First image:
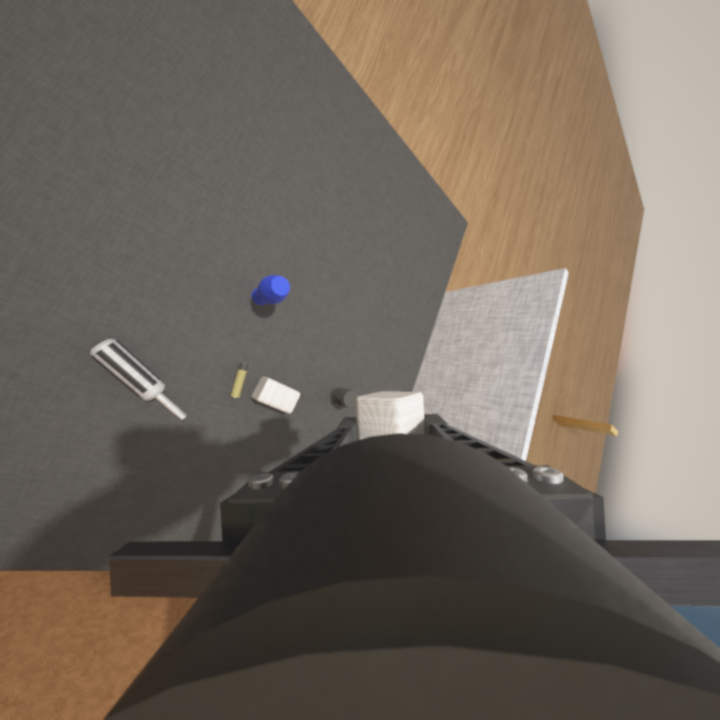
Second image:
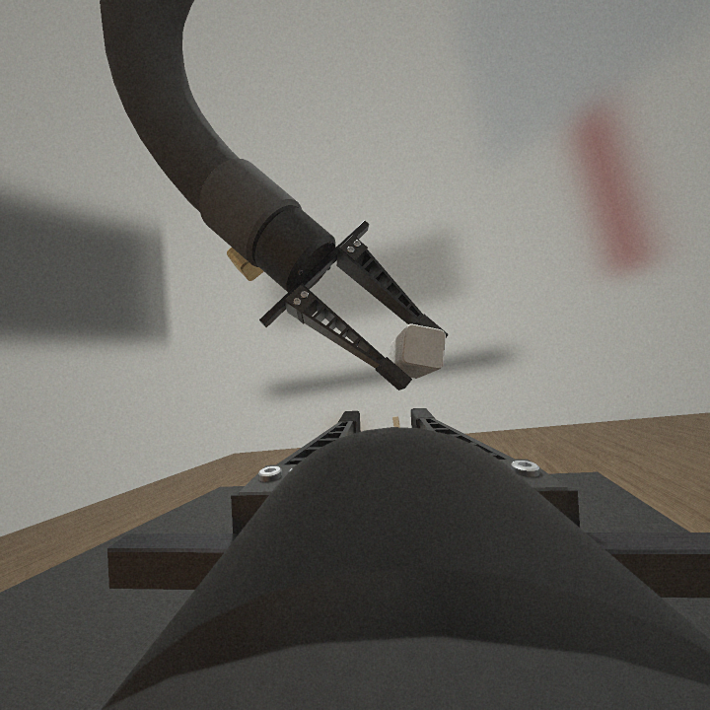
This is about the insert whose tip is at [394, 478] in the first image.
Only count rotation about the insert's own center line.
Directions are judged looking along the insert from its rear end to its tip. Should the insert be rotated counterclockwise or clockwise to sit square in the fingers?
counterclockwise
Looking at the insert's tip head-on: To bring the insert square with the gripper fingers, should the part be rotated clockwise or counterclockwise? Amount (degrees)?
32° clockwise
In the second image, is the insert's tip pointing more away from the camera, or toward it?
toward
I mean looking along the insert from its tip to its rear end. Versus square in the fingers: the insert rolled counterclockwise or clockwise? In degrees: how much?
32° counterclockwise
